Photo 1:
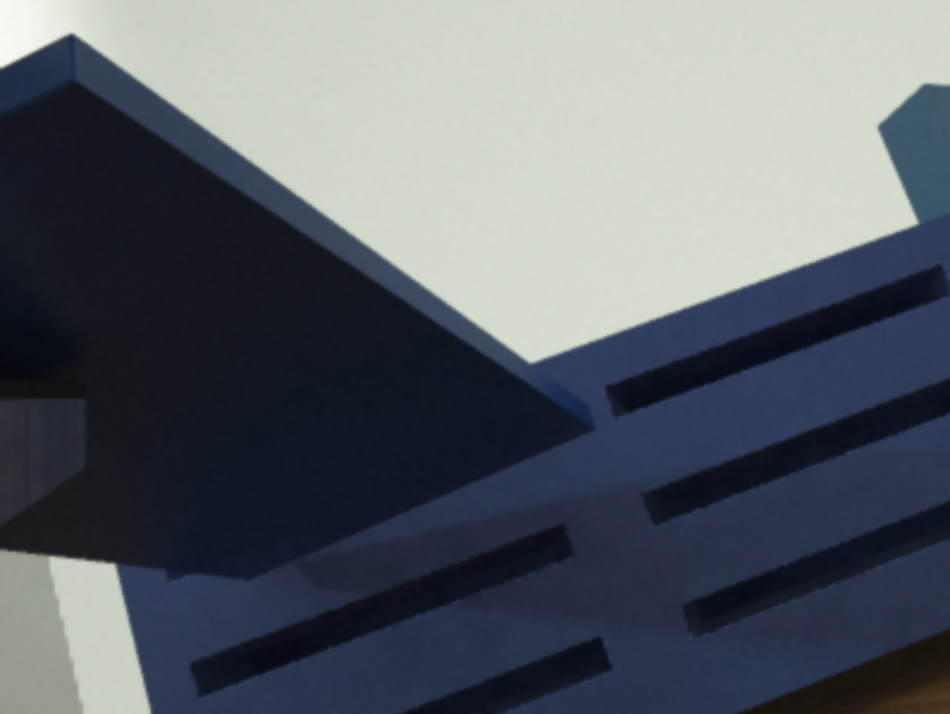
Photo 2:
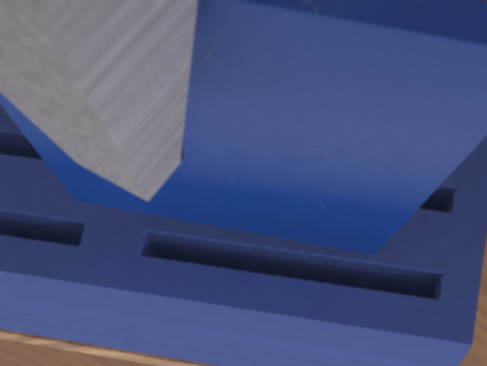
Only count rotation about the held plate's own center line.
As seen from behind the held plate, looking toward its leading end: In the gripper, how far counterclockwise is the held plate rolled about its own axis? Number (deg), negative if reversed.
24
